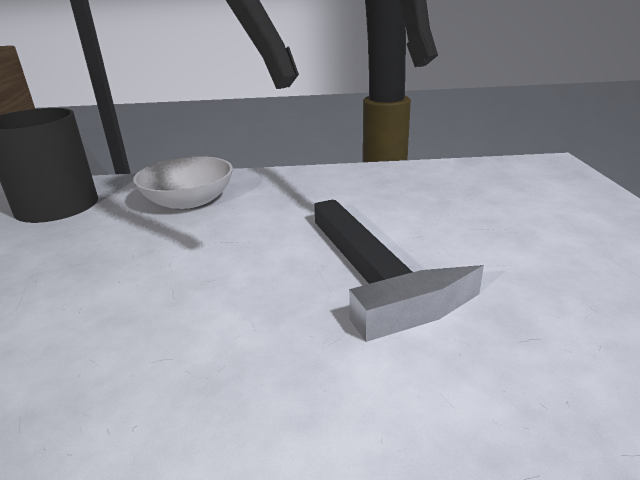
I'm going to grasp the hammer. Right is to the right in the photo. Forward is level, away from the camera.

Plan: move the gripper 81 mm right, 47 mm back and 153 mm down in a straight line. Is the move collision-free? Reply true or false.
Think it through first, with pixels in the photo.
Path of the gripper's tip: (362, 70) to (472, 288)
Height above the table: 166 mm to 13 mm
After 157 mm, a finger hits the hammer at (393, 289).
Answer: false
